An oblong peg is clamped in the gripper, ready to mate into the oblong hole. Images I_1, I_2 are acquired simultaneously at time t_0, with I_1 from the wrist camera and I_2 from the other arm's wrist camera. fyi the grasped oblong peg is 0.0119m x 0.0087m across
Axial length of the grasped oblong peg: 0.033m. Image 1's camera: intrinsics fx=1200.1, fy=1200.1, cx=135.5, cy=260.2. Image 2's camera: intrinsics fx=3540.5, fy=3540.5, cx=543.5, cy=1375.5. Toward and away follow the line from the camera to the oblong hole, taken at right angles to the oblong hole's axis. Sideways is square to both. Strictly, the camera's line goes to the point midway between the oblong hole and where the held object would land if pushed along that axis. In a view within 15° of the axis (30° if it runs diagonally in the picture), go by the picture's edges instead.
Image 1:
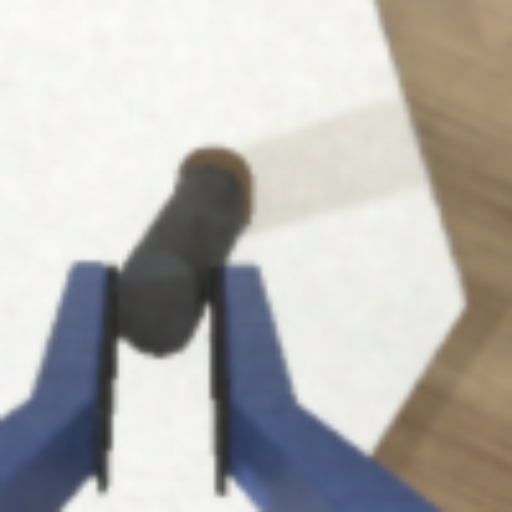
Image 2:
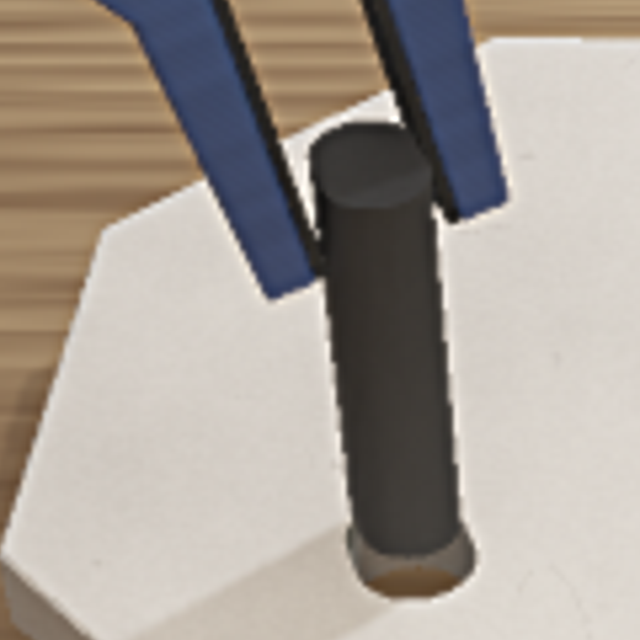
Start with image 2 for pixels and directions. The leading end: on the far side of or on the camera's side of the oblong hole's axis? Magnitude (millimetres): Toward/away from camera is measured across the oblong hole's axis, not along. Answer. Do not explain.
0.9 mm to the far side
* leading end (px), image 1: (209, 209)
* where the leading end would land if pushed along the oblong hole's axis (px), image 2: (408, 541)
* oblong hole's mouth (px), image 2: (410, 548)
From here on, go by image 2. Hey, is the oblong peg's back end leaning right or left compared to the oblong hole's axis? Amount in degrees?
0 degrees
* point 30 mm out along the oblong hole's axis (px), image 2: (379, 240)
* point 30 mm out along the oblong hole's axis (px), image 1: (168, 275)
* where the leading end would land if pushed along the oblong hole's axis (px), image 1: (213, 202)
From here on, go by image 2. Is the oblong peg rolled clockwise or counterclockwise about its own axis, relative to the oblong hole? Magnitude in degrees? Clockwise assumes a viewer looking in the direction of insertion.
1 degree counterclockwise
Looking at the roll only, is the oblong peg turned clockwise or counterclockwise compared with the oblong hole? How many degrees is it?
1 degree counterclockwise
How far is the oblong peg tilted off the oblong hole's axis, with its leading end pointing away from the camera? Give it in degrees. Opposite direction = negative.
0
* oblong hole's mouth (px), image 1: (213, 196)
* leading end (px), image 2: (405, 512)
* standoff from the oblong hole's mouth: 3.0 mm
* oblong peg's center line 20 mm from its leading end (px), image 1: (180, 261)
